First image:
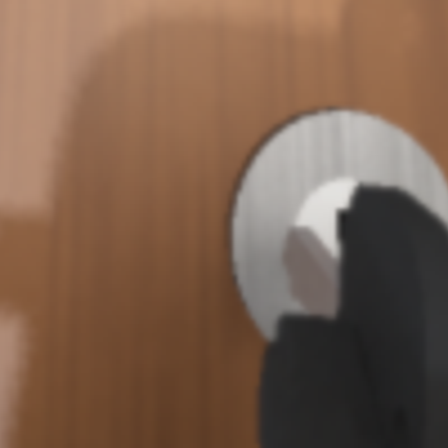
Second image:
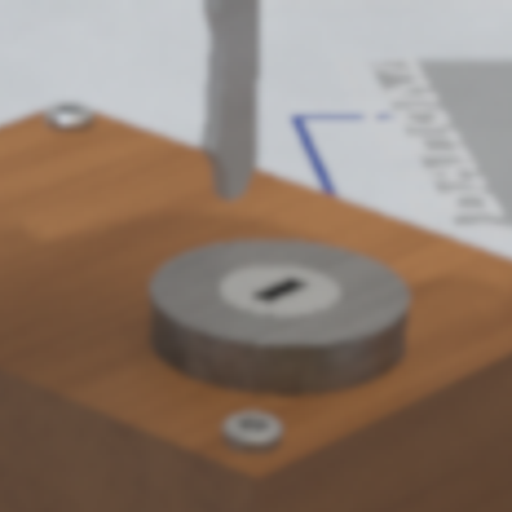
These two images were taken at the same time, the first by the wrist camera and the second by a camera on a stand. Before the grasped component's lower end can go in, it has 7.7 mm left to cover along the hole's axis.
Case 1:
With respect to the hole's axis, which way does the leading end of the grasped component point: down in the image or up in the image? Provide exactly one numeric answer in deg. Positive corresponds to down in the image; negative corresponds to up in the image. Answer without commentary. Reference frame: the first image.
-4

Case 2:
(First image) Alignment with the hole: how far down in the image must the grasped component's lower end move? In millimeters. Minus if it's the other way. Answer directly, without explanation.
0.3

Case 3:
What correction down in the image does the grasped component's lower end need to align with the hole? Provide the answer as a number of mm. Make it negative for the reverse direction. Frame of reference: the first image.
0.3

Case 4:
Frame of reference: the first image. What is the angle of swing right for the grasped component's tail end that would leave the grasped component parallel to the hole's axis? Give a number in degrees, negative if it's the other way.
-1
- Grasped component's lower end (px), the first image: (293,252)
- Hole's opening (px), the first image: (348,242)
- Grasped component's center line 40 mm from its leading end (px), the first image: (391,395)
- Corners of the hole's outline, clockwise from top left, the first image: (335,208), (357,208), (361,276), (338,276)
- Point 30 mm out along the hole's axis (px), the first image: (419,302)
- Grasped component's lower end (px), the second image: (228,195)
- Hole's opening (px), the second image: (280,290)
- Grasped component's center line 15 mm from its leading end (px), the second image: (228,48)
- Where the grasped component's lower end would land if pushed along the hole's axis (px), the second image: (225,268)
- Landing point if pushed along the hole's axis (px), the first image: (282,239)

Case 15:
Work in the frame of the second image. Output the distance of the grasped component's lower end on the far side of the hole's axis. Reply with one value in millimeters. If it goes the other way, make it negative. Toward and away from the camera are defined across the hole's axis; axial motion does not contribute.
4.9
